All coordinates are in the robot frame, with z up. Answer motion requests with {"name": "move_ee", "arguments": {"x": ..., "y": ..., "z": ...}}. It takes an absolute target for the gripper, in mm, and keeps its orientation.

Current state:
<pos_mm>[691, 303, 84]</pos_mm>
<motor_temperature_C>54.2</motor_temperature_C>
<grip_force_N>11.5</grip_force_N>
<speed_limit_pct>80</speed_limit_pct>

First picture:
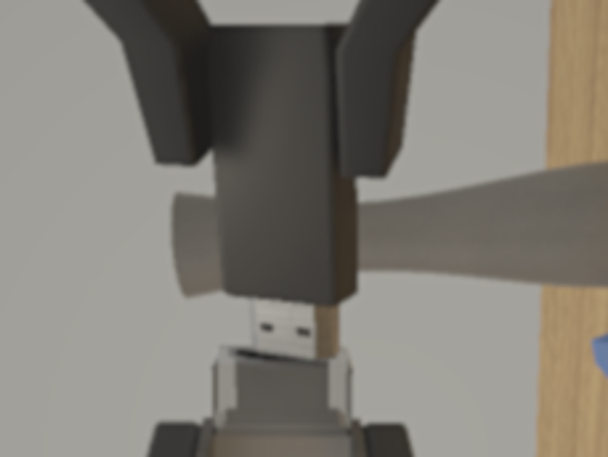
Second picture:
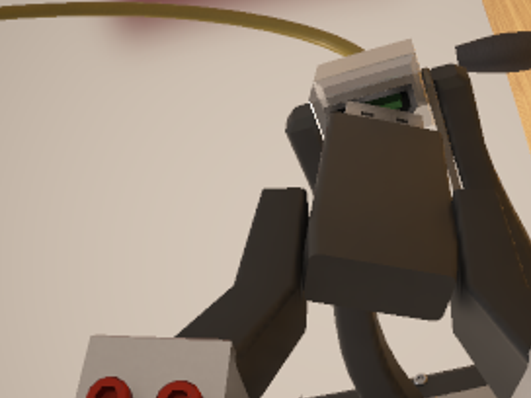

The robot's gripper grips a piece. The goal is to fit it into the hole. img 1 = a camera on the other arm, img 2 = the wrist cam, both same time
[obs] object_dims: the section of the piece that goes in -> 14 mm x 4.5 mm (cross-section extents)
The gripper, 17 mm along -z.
{"name": "move_ee", "arguments": {"x": 691, "y": 303, "z": 67}}
